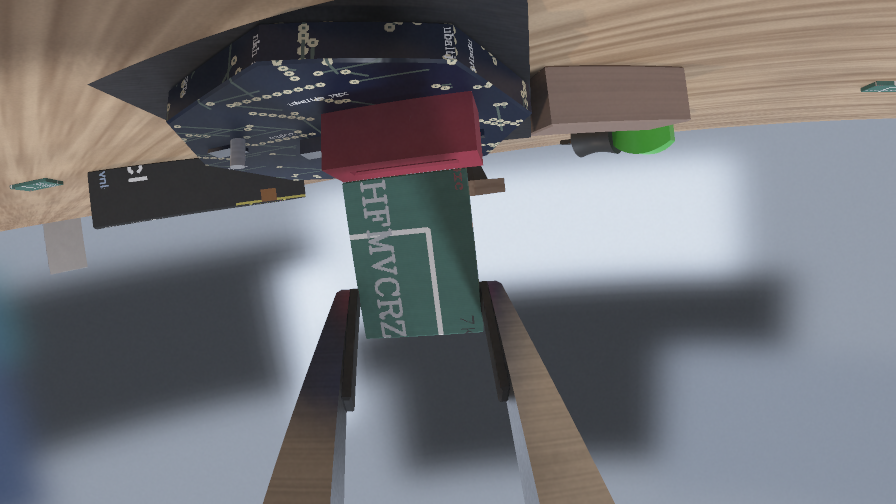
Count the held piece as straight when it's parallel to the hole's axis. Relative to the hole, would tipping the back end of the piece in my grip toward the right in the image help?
No
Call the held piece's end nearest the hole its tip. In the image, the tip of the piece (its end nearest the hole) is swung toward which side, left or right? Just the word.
left
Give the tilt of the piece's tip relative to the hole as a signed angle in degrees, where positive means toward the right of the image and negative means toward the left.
-4°
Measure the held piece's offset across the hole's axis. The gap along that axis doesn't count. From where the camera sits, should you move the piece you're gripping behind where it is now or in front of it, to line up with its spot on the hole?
Behind
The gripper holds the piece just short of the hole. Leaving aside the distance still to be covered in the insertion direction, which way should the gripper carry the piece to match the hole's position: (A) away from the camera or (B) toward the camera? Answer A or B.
A
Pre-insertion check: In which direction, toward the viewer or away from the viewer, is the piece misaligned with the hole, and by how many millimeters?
Toward the viewer, 20 mm
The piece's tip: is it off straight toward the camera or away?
Toward, by 15°.
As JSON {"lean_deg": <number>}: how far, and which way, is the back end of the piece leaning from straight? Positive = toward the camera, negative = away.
{"lean_deg": -15}
